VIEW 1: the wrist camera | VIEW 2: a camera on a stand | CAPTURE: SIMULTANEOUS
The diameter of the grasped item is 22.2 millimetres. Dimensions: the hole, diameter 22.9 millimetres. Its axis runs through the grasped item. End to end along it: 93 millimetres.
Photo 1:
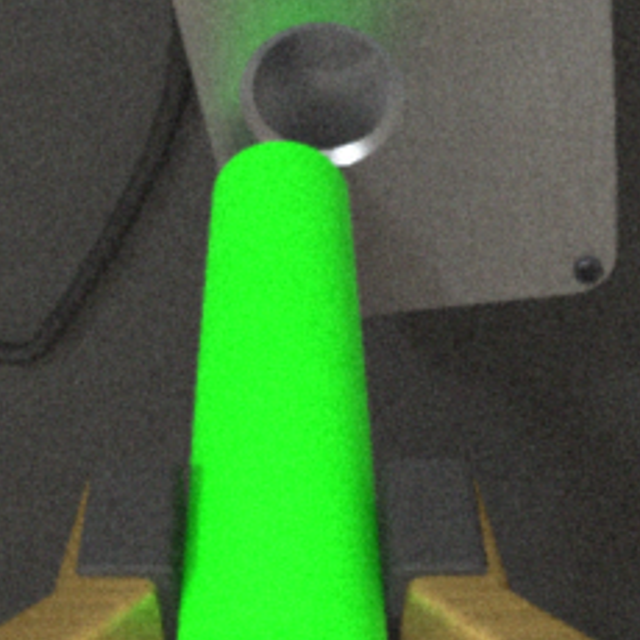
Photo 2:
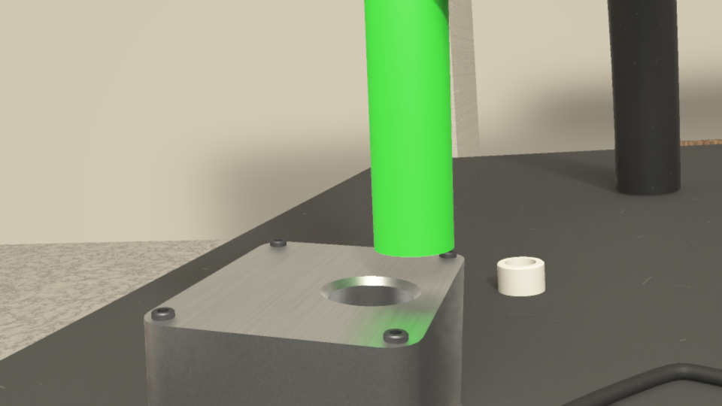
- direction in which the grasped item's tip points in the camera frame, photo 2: [0.04, 0.99, 0.16]
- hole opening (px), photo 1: [321, 96]
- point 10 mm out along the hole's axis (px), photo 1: [320, 124]
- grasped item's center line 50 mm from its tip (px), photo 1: [281, 407]
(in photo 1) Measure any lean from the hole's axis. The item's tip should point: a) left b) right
b
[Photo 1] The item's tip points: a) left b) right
a
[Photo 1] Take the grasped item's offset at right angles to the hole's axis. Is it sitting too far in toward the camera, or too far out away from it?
Too far out away from it
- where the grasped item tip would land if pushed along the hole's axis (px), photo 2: [413, 279]
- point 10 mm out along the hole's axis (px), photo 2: [371, 253]
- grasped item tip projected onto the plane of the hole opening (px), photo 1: [283, 171]
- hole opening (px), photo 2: [370, 290]
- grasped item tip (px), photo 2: [414, 247]
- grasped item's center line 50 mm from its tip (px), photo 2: [408, 64]
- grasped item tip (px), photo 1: [280, 200]
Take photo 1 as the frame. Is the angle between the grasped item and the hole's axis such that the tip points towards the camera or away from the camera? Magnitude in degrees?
away, 0.2°
